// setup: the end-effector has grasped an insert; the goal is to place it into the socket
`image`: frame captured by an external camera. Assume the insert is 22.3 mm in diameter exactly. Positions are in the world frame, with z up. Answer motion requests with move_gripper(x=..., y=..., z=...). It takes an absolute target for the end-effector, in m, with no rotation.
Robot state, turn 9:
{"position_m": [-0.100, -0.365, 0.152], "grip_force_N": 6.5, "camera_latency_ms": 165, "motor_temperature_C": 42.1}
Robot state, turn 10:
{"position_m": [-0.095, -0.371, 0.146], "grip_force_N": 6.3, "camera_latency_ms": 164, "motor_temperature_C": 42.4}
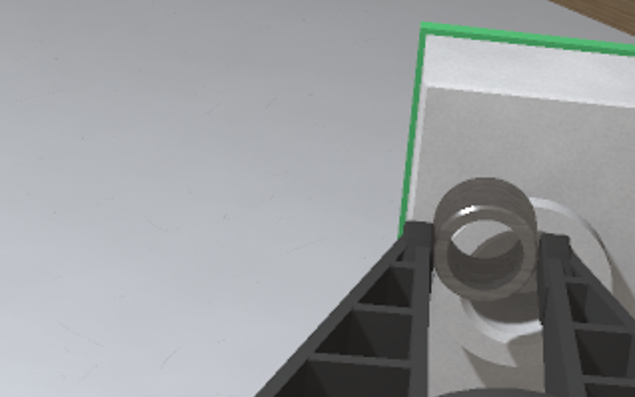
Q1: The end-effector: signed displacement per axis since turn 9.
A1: [0.005, -0.006, -0.006]
